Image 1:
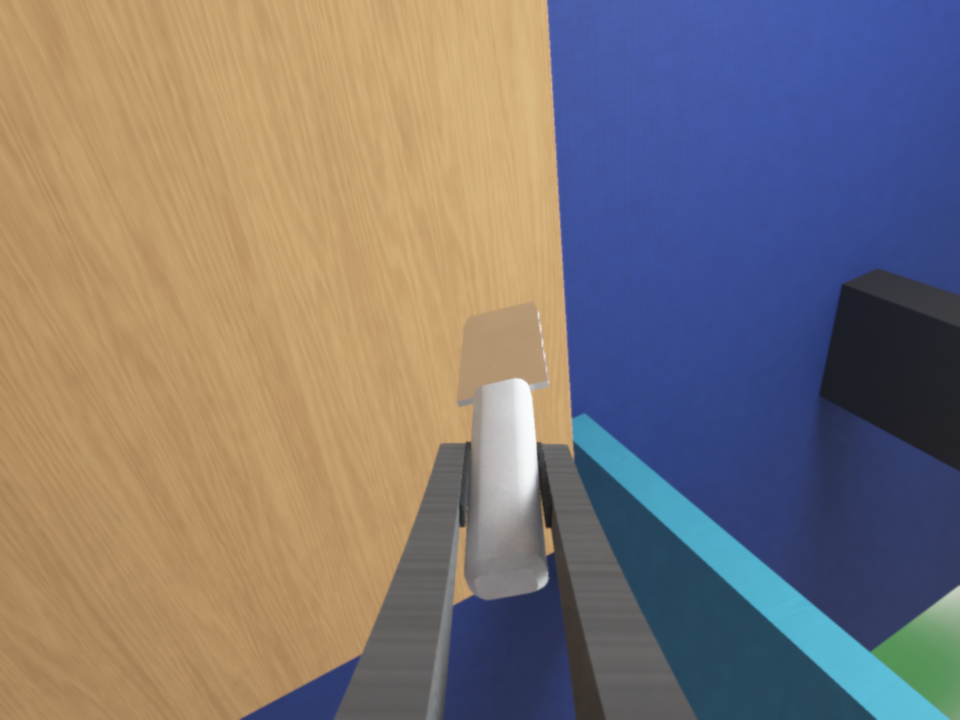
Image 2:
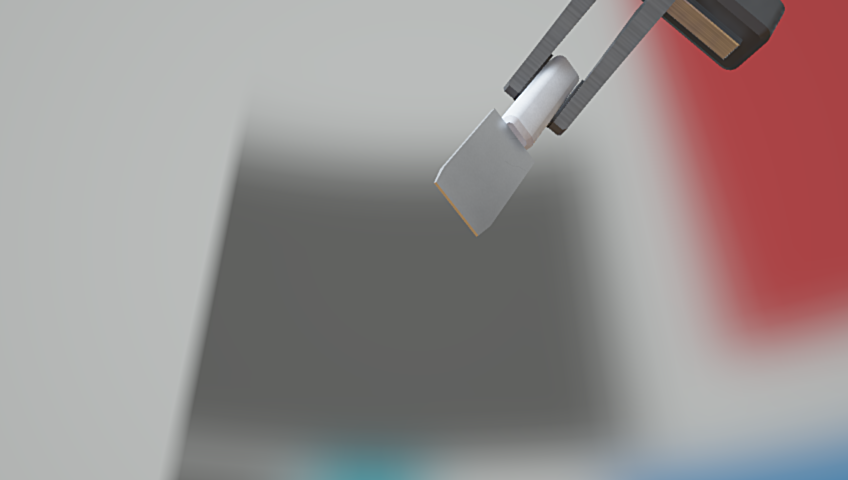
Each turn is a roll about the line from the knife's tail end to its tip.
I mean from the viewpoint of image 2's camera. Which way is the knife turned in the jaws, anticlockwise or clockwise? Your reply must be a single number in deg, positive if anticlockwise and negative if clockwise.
-15
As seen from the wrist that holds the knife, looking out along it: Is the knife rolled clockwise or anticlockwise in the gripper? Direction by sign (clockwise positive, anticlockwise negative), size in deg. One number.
-15
